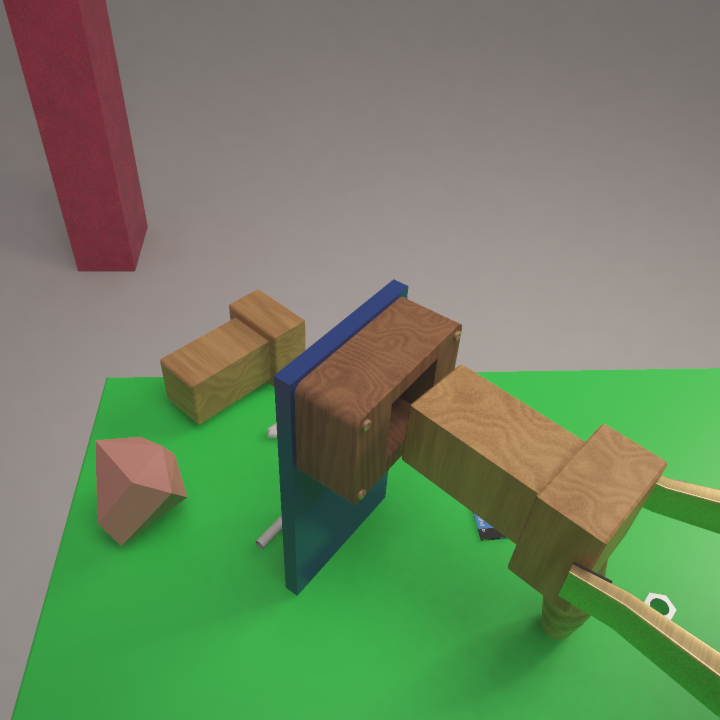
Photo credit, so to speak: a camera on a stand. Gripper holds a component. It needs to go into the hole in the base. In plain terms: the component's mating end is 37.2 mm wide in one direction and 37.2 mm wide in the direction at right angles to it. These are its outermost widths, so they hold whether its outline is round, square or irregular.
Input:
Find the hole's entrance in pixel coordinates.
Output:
(411, 409)
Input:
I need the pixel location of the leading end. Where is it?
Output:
(429, 411)
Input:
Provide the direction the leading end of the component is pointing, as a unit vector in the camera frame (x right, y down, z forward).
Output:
[-0.73, -0.50, 0.45]
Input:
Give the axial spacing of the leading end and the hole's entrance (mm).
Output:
7.1
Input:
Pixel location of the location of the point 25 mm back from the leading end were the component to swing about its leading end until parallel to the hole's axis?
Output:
(476, 436)
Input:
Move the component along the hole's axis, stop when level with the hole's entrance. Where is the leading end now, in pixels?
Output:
(416, 404)
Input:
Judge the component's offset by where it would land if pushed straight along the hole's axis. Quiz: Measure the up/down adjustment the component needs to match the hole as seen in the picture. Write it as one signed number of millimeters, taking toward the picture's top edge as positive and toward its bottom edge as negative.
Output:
-3.2 mm
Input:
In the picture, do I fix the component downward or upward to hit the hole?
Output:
Fix it downward in the picture.
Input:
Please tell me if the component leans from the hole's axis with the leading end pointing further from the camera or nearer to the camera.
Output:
Further
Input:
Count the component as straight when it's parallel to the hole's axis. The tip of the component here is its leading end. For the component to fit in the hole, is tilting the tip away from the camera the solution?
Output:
No
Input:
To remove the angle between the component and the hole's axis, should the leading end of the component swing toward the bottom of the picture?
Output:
Yes
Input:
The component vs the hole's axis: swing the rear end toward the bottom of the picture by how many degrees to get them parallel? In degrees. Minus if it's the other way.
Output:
-6
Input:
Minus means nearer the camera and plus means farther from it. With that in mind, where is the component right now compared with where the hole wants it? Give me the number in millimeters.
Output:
+3.0 mm
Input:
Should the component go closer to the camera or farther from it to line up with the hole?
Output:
Closer
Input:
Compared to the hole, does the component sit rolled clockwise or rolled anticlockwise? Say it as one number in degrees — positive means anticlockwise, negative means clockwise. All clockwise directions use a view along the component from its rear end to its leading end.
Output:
0
